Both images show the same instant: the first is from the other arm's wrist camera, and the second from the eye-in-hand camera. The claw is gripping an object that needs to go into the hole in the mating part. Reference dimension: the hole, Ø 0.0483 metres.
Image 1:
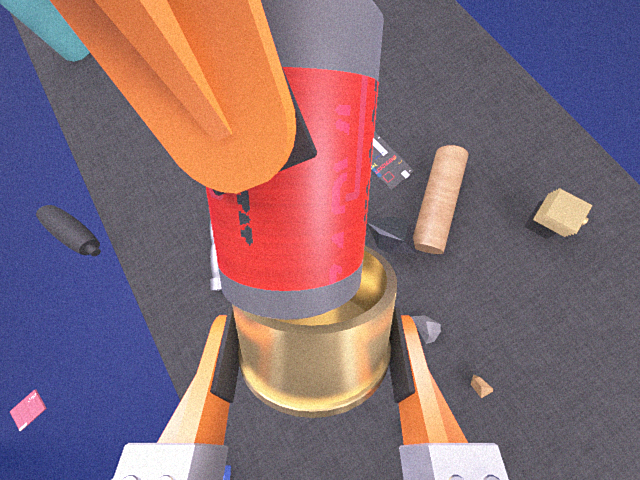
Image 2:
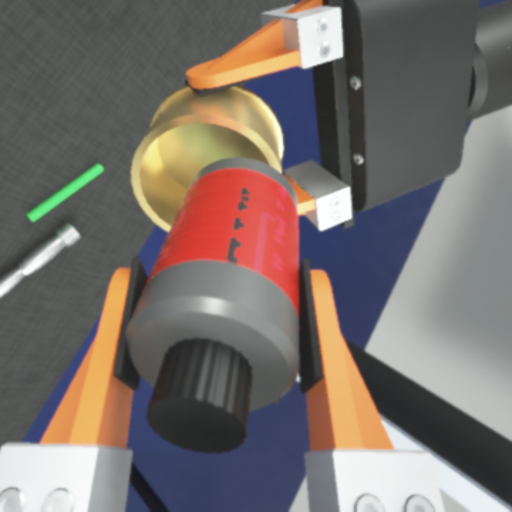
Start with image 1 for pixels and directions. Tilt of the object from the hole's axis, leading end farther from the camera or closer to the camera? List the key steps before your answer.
If it were straight, the object would be seen about 54° from end-on
It's seen about 58° from end-on
Its tail end leans 58 - 54 = 4° farther from the camera, so its leading end points closer to the camera
Final answer: closer

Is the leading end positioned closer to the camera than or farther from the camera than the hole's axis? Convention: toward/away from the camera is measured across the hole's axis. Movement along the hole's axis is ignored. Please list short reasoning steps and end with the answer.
Image 1: leading end at (292, 279), hole at (313, 272)
Image 2: leading end at (242, 203), hole at (206, 185)
Let g be the gap along the axis, d the offset away from image 1's camera, and s the offset to the right in image 1
s ≈ -6.5 mm
In image 1 it looks -2.1 mm out along the axis: 0.83 g + 0.56 d + 0.02 s = -2.1
In image 2 it looks 13.6 mm across the axis (right is positive): -0.88 d - 0.47 s = 13.6
Solving: g = 5.7 mm, d = -12.0 mm
Final answer: closer

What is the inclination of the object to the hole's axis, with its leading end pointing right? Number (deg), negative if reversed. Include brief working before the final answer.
Leading end at (292, 279)
50 mm back along its center line: (286, 77)
If it were straight, that would be at (281, 75)
The difference has a component of 4.7 px right
At about 4.88 px/mm, that's 4.7 / 4.88 = 1.0 mm
Its tail end leans asin(1.0 / 50) = 1° that way, so its leading end points left
Final answer: -1
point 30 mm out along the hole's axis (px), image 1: (312, 184)
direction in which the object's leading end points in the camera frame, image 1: [-0.01, 0.92, 0.40]
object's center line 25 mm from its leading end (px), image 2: (231, 252)
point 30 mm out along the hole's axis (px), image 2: (193, 240)
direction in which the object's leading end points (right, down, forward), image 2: [0.15, -0.50, 0.85]
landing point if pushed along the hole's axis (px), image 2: (242, 194)
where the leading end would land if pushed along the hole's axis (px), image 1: (293, 295)

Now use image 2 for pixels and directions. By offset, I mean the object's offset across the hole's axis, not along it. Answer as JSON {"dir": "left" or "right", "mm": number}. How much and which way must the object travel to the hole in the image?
{"dir": "left", "mm": 13.5}
